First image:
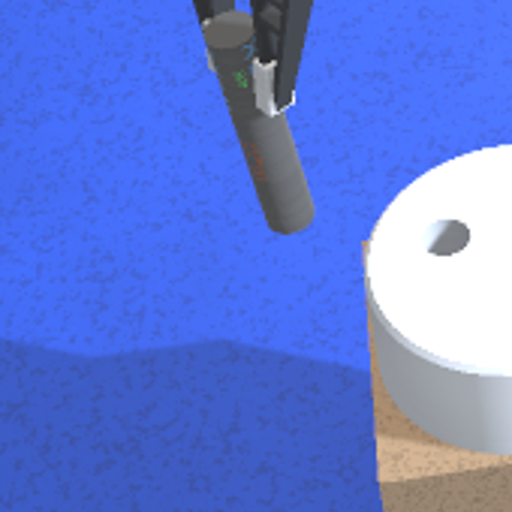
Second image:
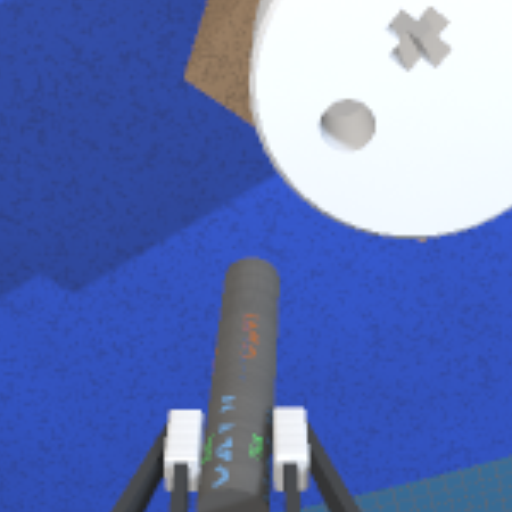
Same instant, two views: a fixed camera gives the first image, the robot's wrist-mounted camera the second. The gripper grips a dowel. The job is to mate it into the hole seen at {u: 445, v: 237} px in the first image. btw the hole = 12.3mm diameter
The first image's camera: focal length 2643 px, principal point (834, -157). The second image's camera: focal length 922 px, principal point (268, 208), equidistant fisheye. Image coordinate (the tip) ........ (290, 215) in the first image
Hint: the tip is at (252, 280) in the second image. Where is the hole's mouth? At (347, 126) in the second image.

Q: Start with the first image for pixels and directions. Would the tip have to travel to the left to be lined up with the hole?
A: No
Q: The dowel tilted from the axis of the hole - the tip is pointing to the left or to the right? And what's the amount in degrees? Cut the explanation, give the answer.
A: Right, 4.8°
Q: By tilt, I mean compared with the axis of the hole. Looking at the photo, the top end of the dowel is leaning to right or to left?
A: left
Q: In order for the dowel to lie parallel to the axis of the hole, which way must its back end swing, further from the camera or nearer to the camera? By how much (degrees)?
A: Further, 1.2°
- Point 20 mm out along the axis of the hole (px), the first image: (438, 182)
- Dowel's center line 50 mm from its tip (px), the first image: (244, 75)
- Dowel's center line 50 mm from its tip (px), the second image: (238, 446)
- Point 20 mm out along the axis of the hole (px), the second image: (354, 162)
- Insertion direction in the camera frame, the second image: [0.01, -0.44, 0.90]
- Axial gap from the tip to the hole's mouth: 16.3 mm
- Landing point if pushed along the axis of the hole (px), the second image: (253, 244)
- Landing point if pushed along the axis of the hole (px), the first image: (299, 259)
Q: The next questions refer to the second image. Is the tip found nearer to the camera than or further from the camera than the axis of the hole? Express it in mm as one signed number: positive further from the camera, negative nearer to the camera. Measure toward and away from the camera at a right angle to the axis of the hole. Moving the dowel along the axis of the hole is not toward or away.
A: 28.1
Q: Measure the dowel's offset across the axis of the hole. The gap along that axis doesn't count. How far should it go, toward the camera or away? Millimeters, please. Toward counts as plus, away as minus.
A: +28.1 mm
